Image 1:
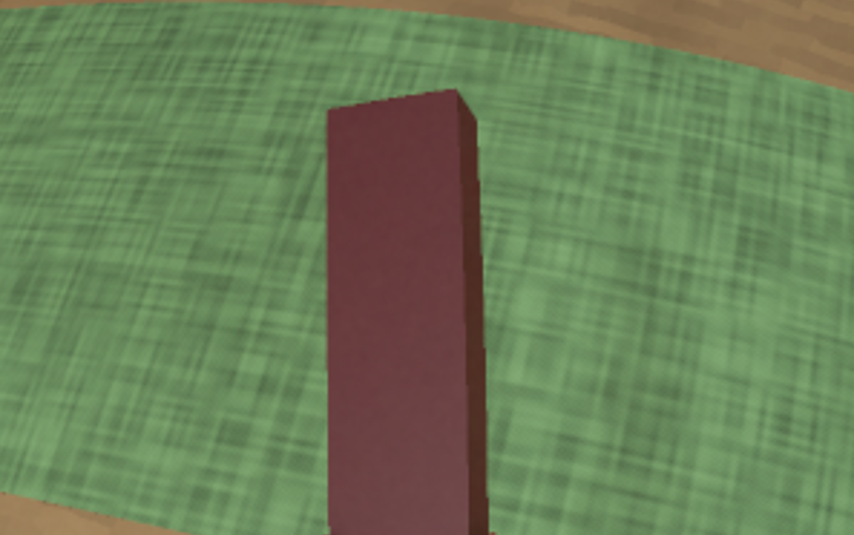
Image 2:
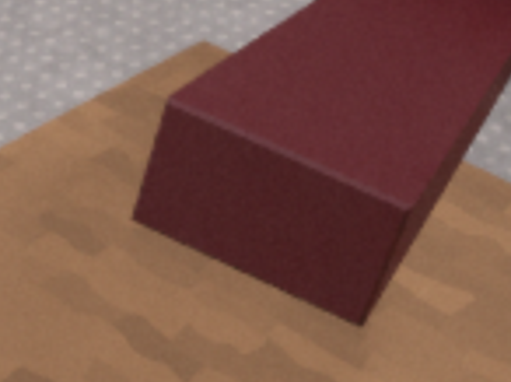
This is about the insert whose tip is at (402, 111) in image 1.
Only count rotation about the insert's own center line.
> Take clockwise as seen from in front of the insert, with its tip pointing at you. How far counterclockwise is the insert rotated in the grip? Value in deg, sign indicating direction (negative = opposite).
-18

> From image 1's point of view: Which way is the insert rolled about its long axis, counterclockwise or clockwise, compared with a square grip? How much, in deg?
counterclockwise, 18°
